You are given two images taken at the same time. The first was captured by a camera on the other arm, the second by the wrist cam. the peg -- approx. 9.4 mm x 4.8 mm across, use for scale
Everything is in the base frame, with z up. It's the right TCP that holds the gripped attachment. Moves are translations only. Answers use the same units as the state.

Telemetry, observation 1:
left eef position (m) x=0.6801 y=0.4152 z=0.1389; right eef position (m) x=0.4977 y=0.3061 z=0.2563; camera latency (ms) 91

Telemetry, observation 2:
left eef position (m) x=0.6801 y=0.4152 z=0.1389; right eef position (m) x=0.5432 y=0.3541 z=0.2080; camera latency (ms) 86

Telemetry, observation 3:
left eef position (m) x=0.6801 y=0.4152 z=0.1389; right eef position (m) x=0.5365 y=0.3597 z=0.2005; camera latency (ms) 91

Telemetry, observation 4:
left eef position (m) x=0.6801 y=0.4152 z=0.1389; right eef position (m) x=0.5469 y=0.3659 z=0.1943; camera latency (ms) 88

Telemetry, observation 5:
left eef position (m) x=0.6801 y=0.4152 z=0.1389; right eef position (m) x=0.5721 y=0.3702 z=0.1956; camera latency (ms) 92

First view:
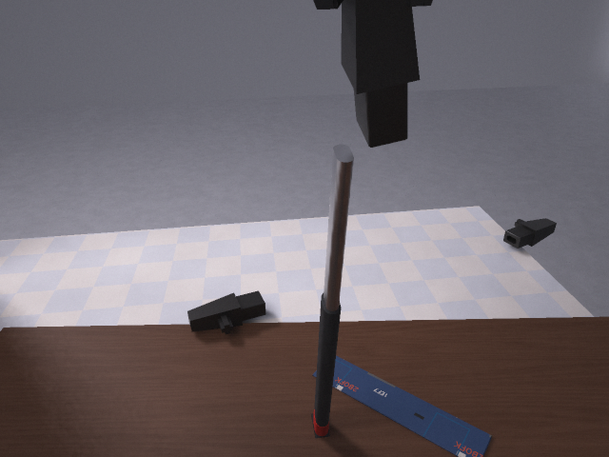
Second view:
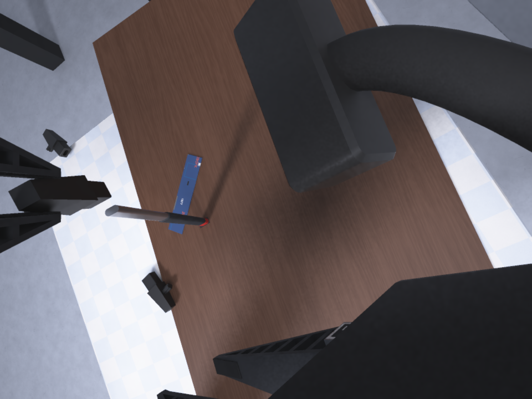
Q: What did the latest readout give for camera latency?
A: 92 ms
